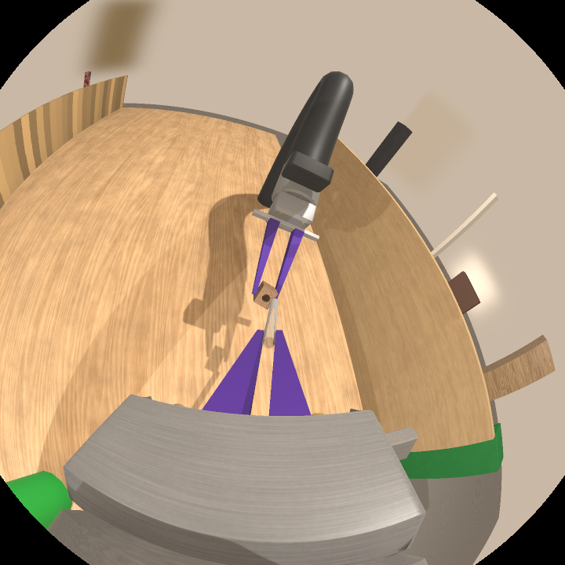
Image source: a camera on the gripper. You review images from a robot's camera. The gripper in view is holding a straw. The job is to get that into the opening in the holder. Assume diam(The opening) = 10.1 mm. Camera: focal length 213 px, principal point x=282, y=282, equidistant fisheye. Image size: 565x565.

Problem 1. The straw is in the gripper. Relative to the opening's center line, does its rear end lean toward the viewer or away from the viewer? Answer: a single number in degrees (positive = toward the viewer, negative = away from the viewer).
+5

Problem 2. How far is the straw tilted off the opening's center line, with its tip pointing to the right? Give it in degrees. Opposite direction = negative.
+6

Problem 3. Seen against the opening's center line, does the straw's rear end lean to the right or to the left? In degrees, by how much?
left, 6°

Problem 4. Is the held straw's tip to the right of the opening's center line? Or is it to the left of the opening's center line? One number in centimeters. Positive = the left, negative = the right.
-0.9

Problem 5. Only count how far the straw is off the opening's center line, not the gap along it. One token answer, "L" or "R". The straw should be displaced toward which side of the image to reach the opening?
L

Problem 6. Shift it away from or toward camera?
Toward
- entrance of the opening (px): x=266, y=298
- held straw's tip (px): x=274, y=302
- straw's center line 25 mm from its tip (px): x=273, y=307
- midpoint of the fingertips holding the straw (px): x=269, y=333
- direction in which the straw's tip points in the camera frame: [0.00, -0.14, 0.99]

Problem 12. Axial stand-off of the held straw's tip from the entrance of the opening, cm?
Hard to tell from this far: roughly 0 to 1.4 cm. A closer look would settle it.
